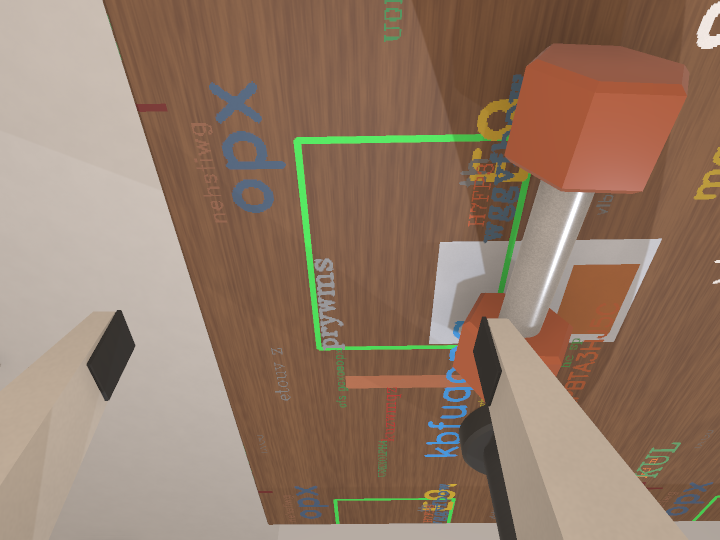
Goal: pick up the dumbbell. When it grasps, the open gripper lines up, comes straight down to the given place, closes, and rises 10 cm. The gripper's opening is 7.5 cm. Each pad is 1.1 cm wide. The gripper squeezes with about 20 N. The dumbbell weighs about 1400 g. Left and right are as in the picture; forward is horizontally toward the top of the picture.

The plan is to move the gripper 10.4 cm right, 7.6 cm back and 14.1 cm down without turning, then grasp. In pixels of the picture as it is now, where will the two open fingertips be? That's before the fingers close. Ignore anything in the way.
(458, 238) and (595, 241)

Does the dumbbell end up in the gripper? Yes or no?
Yes

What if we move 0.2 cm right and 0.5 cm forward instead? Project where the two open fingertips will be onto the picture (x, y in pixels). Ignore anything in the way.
(131, 309) and (491, 316)

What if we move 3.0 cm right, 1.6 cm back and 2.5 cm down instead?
(290, 304) and (560, 309)

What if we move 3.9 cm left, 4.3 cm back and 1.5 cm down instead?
(61, 394) and (315, 398)

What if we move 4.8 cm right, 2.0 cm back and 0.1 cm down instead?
(351, 381) and (656, 386)

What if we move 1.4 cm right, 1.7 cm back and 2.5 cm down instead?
(232, 305) and (499, 310)

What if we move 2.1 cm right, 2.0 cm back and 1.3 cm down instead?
(253, 344) and (536, 349)

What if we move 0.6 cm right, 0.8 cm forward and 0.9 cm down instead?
(160, 271) and (502, 278)

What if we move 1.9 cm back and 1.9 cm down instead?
(177, 326) and (452, 331)
